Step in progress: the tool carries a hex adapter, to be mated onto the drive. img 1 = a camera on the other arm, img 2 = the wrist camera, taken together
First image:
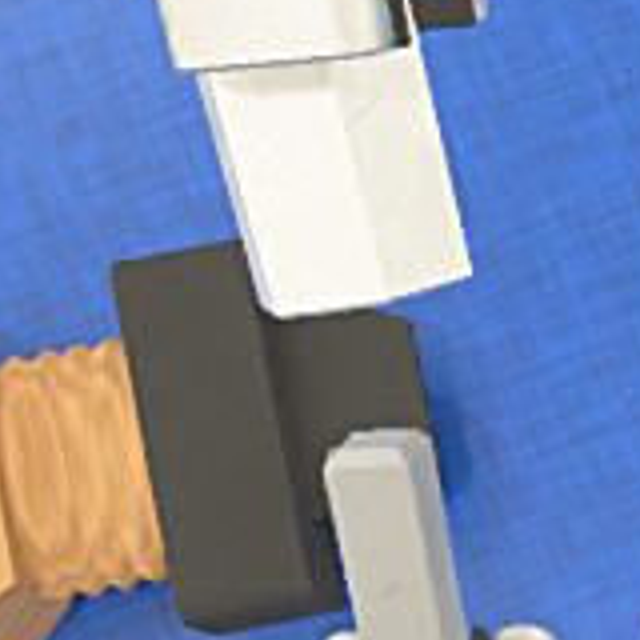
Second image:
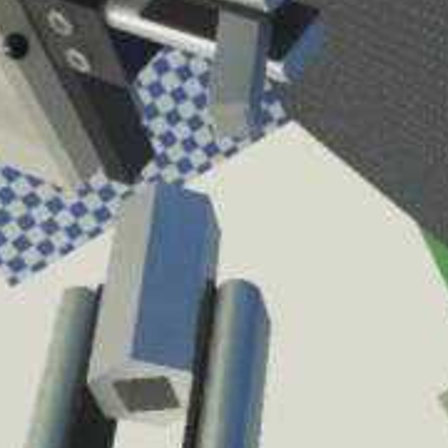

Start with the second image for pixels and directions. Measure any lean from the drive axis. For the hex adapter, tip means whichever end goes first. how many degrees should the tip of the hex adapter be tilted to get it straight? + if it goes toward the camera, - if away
+6°
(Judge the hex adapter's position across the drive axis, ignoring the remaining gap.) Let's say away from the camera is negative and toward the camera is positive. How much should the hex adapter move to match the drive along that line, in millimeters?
+7.1 mm
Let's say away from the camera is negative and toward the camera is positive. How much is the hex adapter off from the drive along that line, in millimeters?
-7.1 mm
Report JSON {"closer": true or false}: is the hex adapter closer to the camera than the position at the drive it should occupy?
{"closer": false}
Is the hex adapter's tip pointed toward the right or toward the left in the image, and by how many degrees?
Toward the left, 2°
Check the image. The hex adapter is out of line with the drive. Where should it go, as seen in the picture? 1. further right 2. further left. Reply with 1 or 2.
1
